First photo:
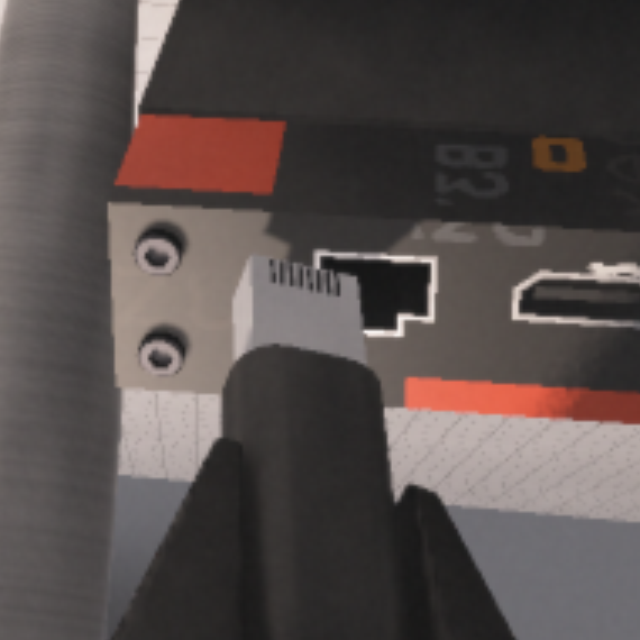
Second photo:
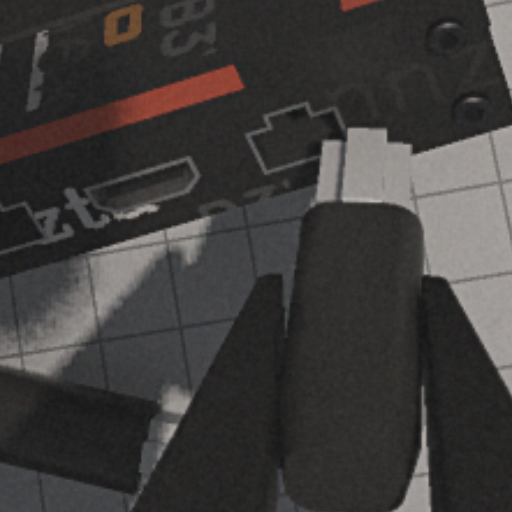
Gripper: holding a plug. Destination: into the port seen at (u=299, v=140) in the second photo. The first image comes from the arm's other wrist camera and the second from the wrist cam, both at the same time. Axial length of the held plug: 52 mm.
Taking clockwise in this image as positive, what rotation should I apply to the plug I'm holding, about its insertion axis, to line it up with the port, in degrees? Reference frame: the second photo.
-17°
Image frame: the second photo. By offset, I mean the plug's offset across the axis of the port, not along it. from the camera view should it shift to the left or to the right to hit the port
to the left
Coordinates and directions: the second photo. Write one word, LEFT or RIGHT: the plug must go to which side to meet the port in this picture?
LEFT
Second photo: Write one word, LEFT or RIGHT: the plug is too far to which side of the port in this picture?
RIGHT
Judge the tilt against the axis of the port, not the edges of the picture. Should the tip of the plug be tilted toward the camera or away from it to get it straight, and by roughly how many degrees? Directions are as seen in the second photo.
Toward the camera, 7°
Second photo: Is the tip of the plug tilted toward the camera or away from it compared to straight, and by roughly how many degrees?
Away from the camera, 7°
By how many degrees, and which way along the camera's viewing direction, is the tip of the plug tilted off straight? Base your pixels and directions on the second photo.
7° away from the camera
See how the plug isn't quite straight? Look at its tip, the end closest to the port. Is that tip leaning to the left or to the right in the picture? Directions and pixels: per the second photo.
Right
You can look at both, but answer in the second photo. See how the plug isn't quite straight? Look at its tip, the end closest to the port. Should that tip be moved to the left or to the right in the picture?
Left
